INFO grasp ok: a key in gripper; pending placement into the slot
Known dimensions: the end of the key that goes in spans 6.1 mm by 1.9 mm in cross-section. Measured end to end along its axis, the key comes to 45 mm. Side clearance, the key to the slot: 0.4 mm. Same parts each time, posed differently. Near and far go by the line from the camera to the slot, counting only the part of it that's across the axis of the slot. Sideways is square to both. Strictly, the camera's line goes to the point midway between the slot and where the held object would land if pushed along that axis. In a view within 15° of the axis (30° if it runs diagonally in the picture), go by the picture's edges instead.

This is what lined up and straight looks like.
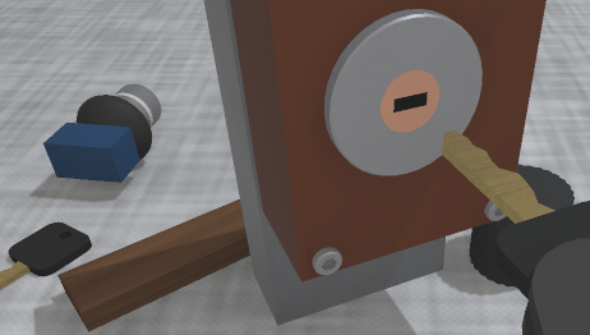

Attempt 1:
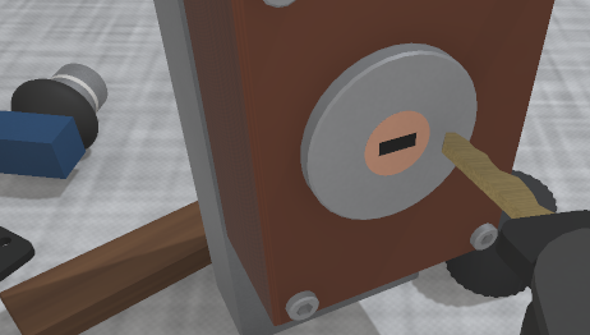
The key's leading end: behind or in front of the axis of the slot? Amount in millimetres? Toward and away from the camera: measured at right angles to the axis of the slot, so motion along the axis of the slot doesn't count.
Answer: 6.3 mm behind

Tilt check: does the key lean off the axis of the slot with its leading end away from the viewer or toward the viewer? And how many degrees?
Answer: 6.3° away

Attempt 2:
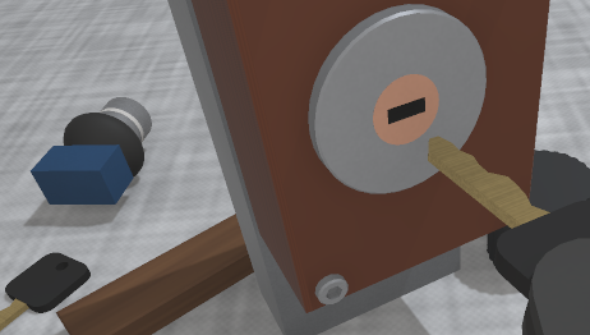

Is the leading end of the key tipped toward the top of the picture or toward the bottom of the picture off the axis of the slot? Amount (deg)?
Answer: 2.5° down

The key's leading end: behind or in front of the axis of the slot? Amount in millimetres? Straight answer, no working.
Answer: 6.2 mm behind

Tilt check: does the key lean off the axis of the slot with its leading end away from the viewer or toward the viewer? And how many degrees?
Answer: 2.1° toward

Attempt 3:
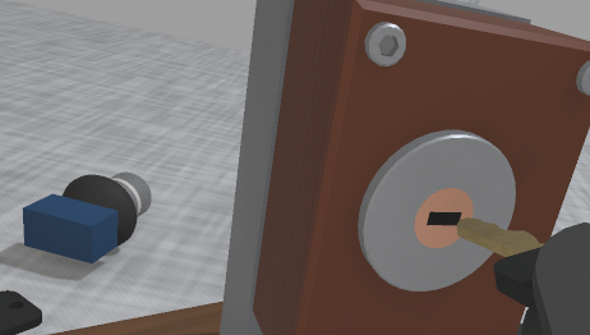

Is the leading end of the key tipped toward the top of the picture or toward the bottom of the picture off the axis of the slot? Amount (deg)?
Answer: 8.8° down

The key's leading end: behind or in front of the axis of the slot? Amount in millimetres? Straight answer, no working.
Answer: 3.0 mm behind

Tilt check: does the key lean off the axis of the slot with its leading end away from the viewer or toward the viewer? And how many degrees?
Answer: 14.9° away

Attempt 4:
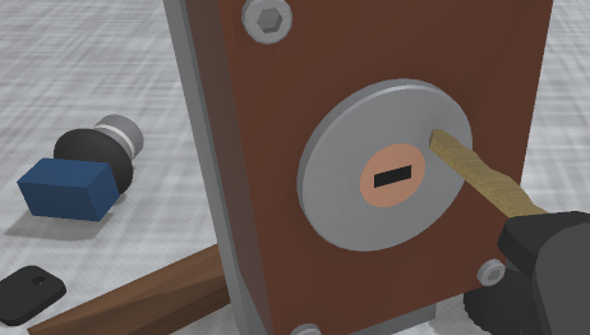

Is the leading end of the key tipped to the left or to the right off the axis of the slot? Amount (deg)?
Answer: 2.3° left

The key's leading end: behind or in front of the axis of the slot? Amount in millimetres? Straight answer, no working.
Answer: 0.1 mm in front

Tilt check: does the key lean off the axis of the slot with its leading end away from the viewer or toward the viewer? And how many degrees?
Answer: 4.6° toward
